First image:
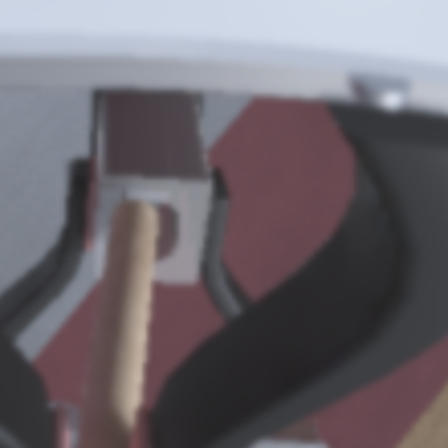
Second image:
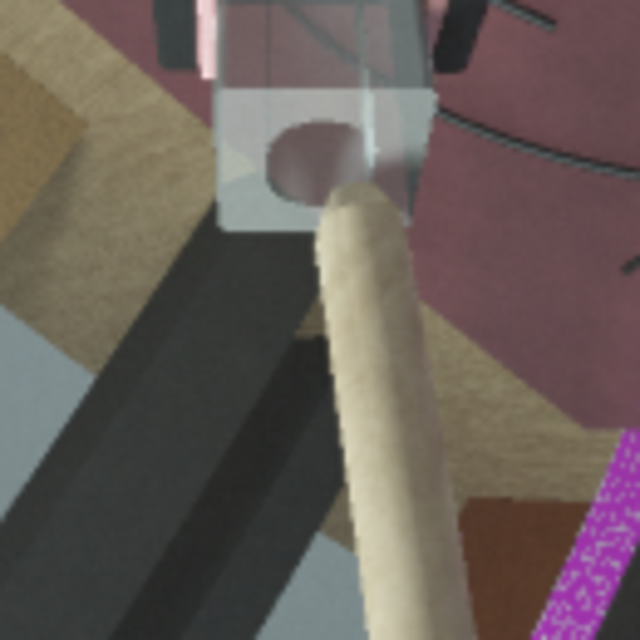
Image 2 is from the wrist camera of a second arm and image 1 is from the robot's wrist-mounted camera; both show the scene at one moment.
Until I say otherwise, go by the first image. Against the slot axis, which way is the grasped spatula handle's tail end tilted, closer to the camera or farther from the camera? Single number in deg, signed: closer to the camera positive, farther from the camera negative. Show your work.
Leading end at (134, 217)
50 mm back along its center line: (112, 384)
If it were straight, that would be at (141, 401)
The difference has a component of 16.5 px closer to the camera
At about 4.18 px/mm, that's 16.5 / 4.18 = 3.9 mm
Its tail end leans asin(3.9 / 50) = 4° that way, so its leading end points farther from the camera
So: +4
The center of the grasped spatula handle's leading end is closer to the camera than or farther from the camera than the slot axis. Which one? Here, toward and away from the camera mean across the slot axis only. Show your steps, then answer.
The first image: leading end at (134, 217), slot at (151, 232)
The second image: leading end at (353, 200), slot at (320, 165)
Let g be the gap along the axis, d the offset away from the first image's camera, and s the offset to the right in the first image
s ≈ -3.2 mm
In the first image it looks -3.1 mm out along the axis: 0.61 g + 0.79 d + 0.01 s = -3.1
In the second image it looks 3.9 mm out along the axis: 0.83 g - 0.56 d + 0.03 s = 3.9
Solving: g = 1.4 mm, d = -5.0 mm
So: Closer
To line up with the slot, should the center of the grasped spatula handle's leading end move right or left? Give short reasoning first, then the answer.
Leading end at (134, 217), slot at (151, 232)
Gap along the axis ≈ 1.5 mm
Pushed straight in, it lands at (134, 213)
Its miss has a component of 16.0 px left
Scale that way ≈ 4.93 px/mm
Offset = 16.0 / 4.93 = 3.2 mm
So: Right
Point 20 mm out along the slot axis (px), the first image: (155, 295)
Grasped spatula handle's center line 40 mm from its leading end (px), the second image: (410, 564)
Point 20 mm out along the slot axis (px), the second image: (326, 336)
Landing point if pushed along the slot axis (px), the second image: (352, 188)
